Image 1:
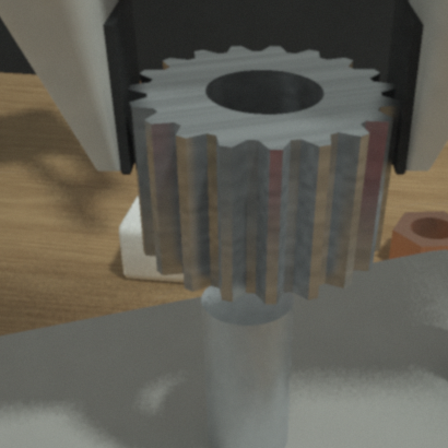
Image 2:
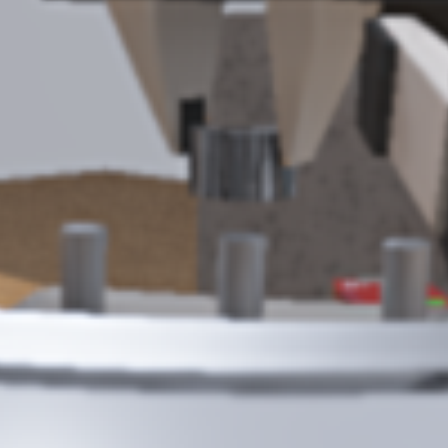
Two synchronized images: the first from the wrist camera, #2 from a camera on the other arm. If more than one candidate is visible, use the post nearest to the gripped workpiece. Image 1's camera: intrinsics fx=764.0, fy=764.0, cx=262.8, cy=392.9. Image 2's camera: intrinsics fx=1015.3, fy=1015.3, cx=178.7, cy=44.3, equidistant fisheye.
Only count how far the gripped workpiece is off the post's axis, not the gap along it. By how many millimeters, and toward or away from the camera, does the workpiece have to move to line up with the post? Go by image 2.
3 mm toward the camera.

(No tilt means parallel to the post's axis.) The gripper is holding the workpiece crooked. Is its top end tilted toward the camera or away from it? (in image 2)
away

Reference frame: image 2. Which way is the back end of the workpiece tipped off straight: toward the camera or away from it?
The back end is tipped away from the camera.

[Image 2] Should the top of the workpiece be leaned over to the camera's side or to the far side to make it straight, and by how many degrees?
To the camera's side, 2 degrees.
